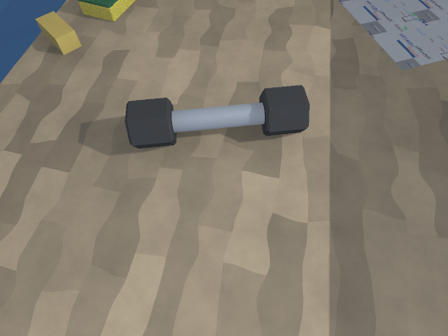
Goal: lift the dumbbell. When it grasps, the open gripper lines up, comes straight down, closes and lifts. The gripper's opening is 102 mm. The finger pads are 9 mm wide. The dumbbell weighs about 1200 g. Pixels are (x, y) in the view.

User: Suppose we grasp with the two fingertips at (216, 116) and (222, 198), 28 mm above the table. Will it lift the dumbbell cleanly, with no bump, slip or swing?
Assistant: No.
